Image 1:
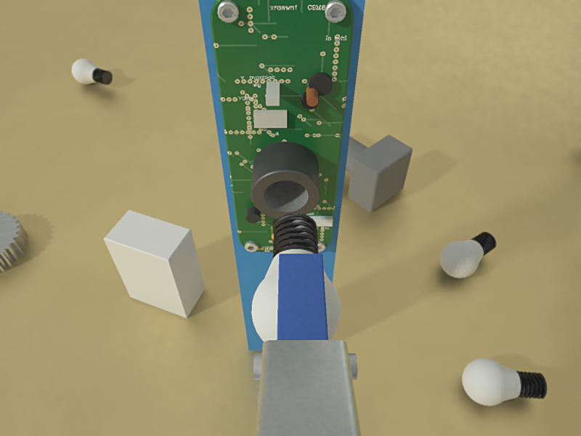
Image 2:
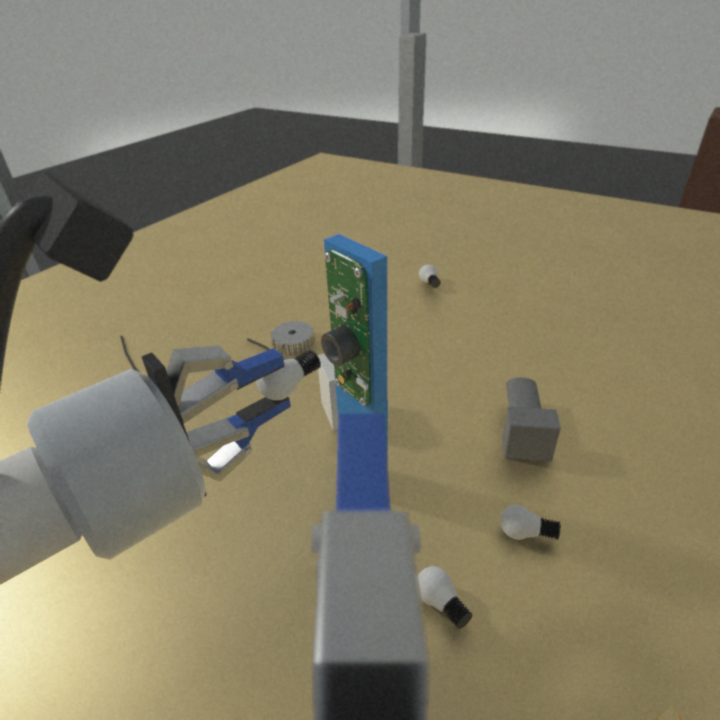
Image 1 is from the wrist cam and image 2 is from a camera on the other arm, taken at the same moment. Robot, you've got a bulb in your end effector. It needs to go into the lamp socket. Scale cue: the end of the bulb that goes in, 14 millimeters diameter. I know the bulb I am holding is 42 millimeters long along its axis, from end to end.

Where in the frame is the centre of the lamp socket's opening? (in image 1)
(285,196)
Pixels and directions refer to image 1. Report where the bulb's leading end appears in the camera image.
(295,226)
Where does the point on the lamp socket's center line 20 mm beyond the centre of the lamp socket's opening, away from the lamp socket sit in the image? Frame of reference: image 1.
(285,242)
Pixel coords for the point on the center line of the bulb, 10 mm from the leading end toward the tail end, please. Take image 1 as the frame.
(295,252)
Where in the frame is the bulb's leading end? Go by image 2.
(315,358)
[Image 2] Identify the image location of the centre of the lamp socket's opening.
(331,350)
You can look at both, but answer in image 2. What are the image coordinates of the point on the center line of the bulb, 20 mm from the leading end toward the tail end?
(289,373)
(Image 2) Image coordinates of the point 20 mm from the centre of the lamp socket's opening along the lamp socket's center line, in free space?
(306,362)
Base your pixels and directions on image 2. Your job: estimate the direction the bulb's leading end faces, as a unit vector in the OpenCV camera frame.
[0.77, -0.44, 0.46]
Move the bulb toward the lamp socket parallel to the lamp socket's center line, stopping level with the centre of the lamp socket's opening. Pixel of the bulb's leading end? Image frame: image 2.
(334,349)
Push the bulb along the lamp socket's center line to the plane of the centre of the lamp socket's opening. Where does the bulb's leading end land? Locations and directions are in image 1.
(295,191)
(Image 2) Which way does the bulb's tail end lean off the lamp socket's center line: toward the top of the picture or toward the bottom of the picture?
down
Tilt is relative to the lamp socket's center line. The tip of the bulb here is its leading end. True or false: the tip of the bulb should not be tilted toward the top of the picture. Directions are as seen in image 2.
True
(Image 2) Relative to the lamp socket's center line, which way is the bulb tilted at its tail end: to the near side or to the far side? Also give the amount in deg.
2° to the far side
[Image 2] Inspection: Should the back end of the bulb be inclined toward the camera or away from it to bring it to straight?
The back end should be inclined 2° toward the camera.
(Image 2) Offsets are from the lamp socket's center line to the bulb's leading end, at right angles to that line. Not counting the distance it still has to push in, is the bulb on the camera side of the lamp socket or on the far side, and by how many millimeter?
On the camera side, 3.9 mm.
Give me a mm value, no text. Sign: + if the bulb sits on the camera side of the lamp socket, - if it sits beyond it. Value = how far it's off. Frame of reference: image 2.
3.9
